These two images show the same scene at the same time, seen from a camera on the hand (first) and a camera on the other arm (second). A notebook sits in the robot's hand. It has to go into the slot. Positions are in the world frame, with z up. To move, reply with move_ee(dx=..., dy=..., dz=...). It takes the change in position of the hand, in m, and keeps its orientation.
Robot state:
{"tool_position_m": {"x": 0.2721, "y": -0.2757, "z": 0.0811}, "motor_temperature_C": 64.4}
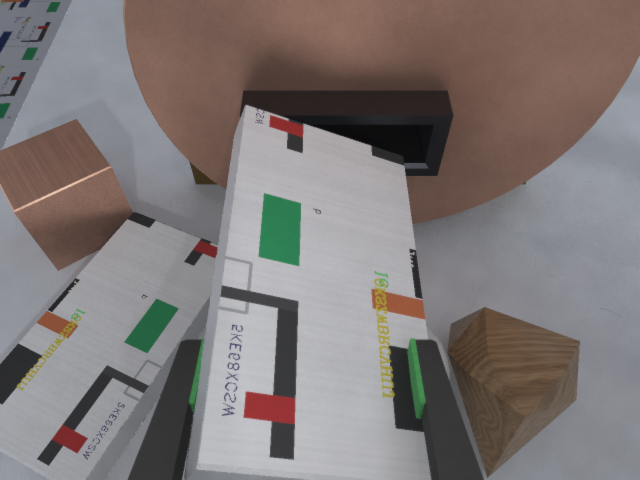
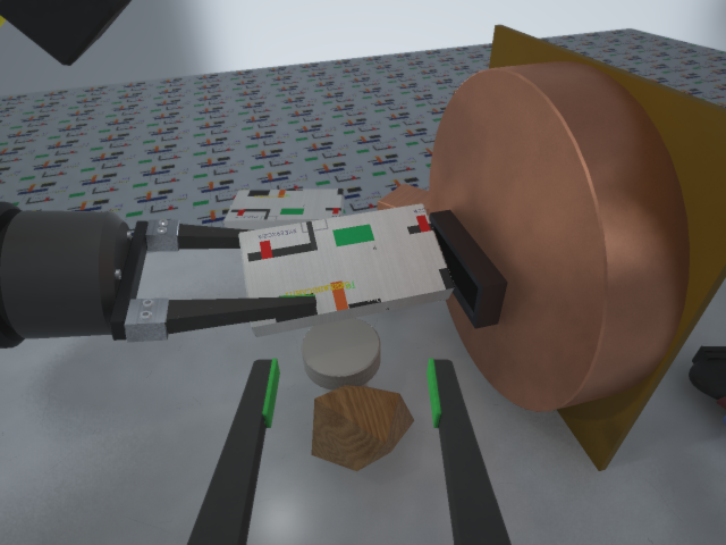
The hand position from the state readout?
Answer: {"x": 0.2721, "y": -0.2757, "z": 0.0811}

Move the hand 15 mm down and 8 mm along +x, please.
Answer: move_ee(dx=0.0080, dy=0.0000, dz=-0.0150)
